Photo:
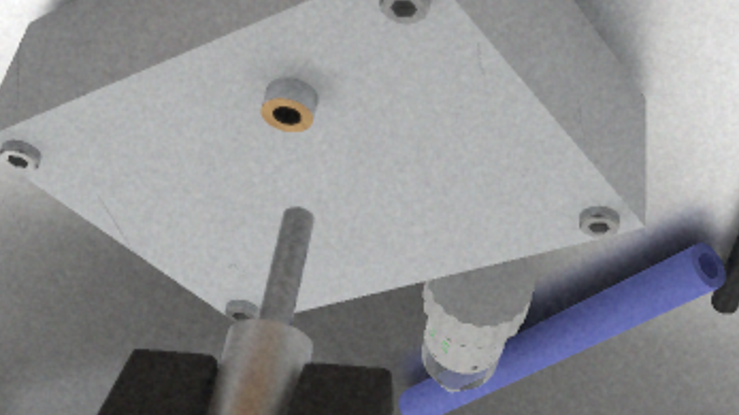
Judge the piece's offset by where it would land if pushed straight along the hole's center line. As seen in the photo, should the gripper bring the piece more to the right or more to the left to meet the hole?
It should bring it more to the left.

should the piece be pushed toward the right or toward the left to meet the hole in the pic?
toward the left

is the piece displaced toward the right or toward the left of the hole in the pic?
toward the right

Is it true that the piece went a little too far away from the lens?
No
